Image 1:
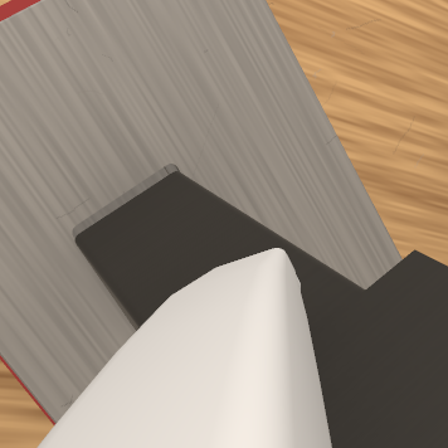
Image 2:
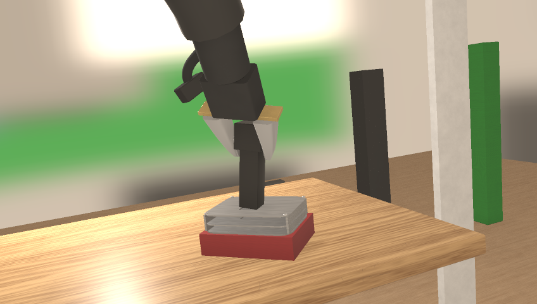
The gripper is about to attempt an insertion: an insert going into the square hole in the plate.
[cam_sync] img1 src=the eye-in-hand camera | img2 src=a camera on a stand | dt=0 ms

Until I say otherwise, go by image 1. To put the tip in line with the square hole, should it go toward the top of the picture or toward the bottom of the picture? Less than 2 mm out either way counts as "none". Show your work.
Tip at [155, 247], square hole at [154, 242]
Gap along the axis ≈ 2.2 mm
Pushed straight in, it lands at [152, 246]
Its miss has a component of 3.3 px toward the bottom of the picture
Scale that way ≈ 3.94 px/mm
Offset = 3.3 / 3.94 = 0.8 mm
=> none
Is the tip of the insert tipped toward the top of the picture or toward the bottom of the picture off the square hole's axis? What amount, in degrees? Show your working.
Tip at [155, 247]
50 mm back along its center line: [242, 332]
If it were straight, that would be at [228, 303]
The difference has a component of 32.7 px toward the bottom of the picture
At about 5.25 px/mm, that's 32.7 / 5.25 = 6.2 mm
Its back end leans asin(6.2 / 50) = 7° that way, so its tip points toward the top of the picture
=> Up, 7°
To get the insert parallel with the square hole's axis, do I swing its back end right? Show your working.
Tip at [155, 247]
50 mm back along its center line: [242, 332]
If it were straight, that would be at [228, 303]
The difference has a component of 14.8 px right
At about 5.12 px/mm, that's 14.8 / 5.12 = 2.9 mm
Its back end leans asin(2.9 / 50) = 3° that way, so its tip points left
=> No
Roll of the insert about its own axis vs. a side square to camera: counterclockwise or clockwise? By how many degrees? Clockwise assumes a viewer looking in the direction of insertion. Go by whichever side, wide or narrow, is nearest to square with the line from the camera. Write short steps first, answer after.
Across its tip, its midline runs from [106, 281] to [201, 215]
Square to the camera, that would run from [113, 289] to [195, 207]
So it's rolled about 12° clockwise
=> Clockwise, 12°
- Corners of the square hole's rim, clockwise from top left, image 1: [68, 230], [173, 160], [231, 253], [136, 325]
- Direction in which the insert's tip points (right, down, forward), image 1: [-0.53, -0.20, 0.83]
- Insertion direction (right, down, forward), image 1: [-0.48, -0.08, 0.87]
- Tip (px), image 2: [251, 205]
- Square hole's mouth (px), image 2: [251, 206]
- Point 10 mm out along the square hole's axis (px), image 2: [251, 200]
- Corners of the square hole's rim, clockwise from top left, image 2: [238, 209], [246, 203], [264, 204], [257, 209]
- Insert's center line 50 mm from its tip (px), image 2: [252, 172]
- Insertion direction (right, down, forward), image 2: [0.10, 0.99, 0.14]
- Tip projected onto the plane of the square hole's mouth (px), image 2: [251, 207]
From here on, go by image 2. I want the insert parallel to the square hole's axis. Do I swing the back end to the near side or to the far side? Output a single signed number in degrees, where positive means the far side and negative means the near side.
4
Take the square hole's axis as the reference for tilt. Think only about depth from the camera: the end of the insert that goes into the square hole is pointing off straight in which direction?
Away from the camera
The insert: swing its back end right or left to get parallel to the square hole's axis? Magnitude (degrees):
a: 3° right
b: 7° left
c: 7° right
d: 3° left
b
